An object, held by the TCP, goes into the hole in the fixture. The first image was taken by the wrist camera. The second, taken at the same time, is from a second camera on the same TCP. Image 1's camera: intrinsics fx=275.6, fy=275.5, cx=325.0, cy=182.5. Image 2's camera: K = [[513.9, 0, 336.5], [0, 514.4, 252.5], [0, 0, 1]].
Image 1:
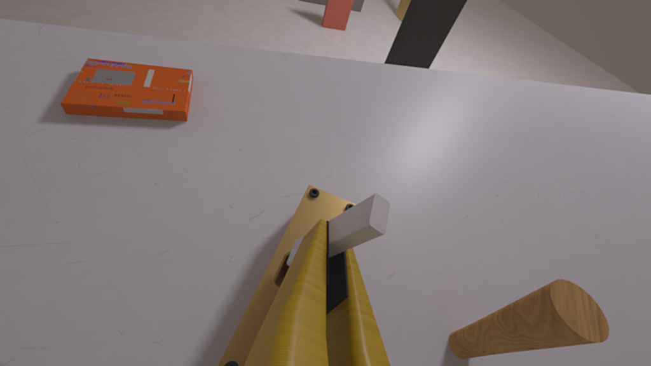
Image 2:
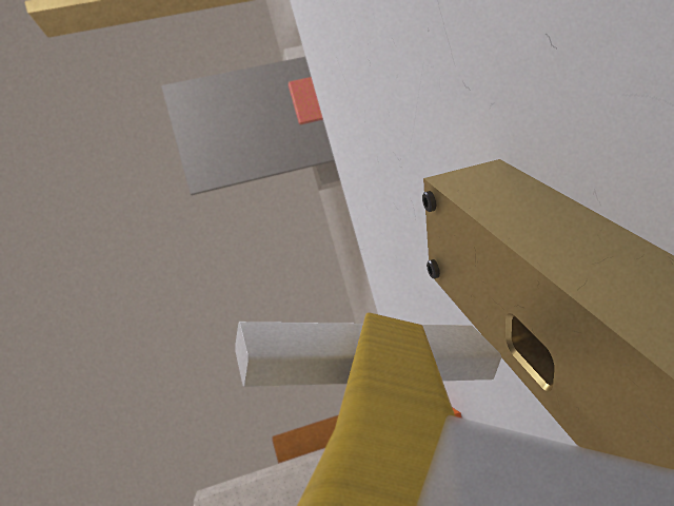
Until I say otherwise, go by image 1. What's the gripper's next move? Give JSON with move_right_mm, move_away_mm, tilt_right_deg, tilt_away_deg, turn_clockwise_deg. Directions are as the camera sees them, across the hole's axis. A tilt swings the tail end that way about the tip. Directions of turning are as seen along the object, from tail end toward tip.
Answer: {"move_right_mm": -0.1, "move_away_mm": -4.5, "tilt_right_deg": -21, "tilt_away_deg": 2, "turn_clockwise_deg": 3}
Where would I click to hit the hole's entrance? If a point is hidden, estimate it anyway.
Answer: [291, 270]
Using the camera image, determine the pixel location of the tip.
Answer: [297, 254]
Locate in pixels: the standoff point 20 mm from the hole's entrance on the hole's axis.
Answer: [297, 253]
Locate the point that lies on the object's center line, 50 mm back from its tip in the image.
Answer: [363, 221]
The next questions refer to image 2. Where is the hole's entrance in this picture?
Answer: [527, 351]
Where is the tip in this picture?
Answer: [481, 351]
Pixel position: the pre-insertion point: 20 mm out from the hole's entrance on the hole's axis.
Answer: [451, 375]
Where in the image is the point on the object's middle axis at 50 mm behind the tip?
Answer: [281, 352]
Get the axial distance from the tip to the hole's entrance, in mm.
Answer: 9.7 mm
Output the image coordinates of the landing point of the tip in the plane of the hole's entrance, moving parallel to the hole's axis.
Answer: [517, 340]
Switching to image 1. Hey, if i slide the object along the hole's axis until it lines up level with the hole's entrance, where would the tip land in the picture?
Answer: [294, 262]
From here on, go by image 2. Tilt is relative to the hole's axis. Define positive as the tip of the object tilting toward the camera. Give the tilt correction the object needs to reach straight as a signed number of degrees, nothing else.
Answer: 16
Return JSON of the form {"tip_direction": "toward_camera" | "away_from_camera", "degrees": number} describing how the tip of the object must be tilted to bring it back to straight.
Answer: {"tip_direction": "toward_camera", "degrees": 16}
